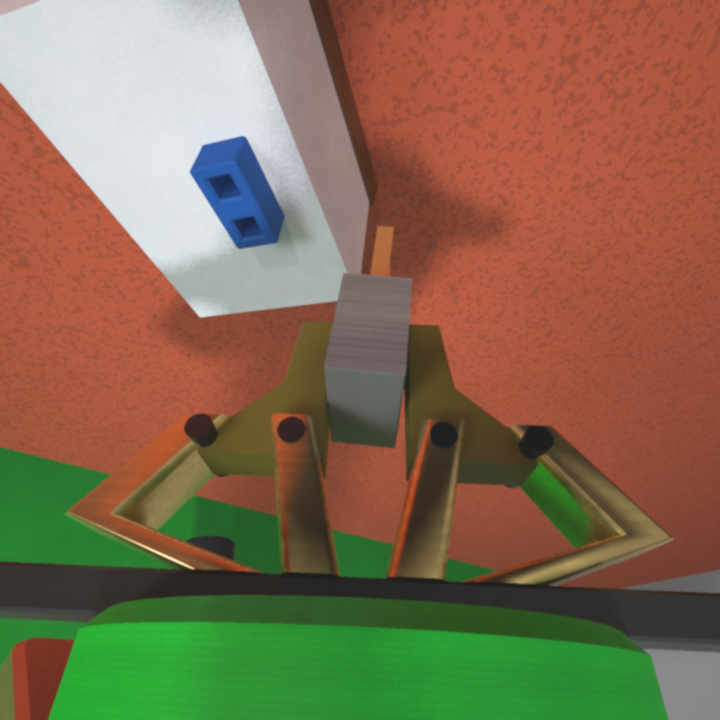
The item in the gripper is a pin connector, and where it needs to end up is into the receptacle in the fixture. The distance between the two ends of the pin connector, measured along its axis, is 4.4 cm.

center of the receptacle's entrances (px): (236, 210)
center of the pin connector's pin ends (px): (383, 253)
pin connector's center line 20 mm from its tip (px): (376, 314)
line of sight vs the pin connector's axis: 39°
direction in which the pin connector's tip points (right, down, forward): [0.12, -0.78, 0.62]
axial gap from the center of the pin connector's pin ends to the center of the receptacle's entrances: 7.3 mm
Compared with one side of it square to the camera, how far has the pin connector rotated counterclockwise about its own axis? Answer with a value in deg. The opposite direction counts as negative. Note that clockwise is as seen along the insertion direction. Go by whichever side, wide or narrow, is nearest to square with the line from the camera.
+3
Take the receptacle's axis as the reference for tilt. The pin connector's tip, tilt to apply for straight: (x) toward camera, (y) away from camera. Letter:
x
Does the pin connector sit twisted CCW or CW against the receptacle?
It sits twisted 15° CW.
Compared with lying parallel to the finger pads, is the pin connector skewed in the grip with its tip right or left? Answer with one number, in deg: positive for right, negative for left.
+4
